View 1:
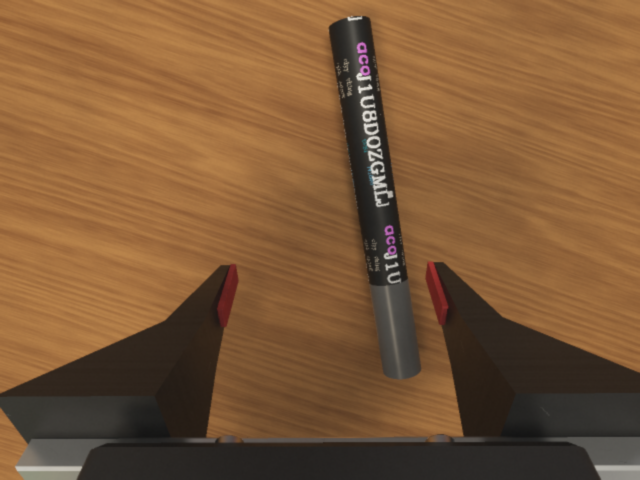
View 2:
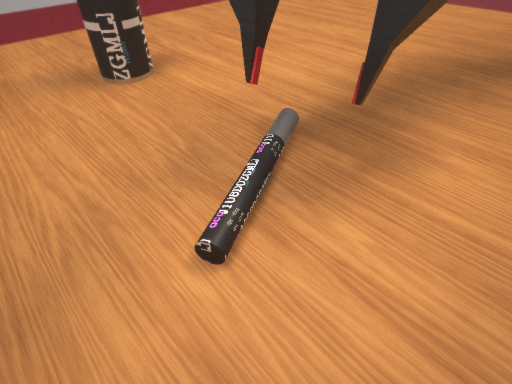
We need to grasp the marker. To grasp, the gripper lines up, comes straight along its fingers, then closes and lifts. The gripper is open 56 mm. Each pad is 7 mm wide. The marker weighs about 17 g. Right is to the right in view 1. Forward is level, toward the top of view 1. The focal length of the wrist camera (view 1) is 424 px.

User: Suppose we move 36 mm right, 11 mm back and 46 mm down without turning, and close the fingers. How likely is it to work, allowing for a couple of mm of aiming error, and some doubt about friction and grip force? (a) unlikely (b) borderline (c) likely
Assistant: b
